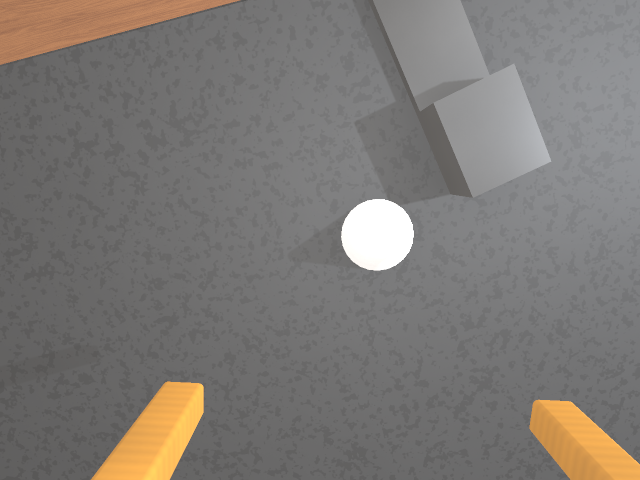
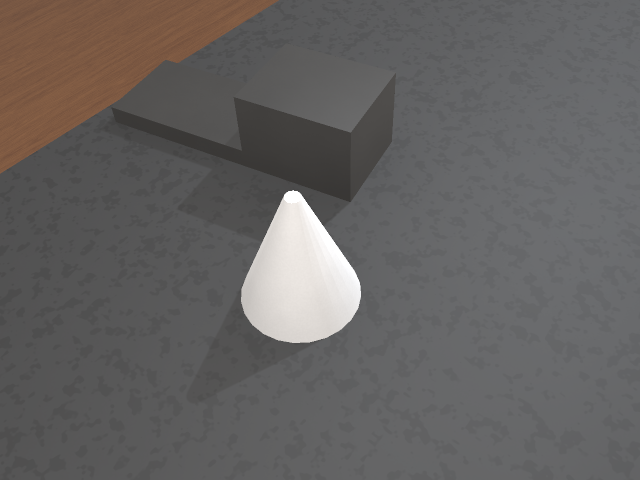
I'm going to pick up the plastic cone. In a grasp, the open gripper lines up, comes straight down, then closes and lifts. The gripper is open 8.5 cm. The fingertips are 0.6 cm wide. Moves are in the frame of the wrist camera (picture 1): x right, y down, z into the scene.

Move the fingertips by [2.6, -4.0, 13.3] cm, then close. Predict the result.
It's held firmly, and lifts cleanly.

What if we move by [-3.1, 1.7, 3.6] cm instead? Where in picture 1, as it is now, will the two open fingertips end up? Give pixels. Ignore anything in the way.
[145, 406] and [387, 417]

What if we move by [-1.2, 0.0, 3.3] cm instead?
[195, 360] and [443, 373]

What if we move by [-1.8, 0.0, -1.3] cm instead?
[110, 420] and [482, 438]

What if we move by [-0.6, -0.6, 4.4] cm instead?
[222, 336] and [452, 348]

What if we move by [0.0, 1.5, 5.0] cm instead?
[241, 387] and [462, 398]

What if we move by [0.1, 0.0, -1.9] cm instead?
[182, 433] and [578, 452]

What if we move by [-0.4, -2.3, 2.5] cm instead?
[215, 298] and [479, 311]
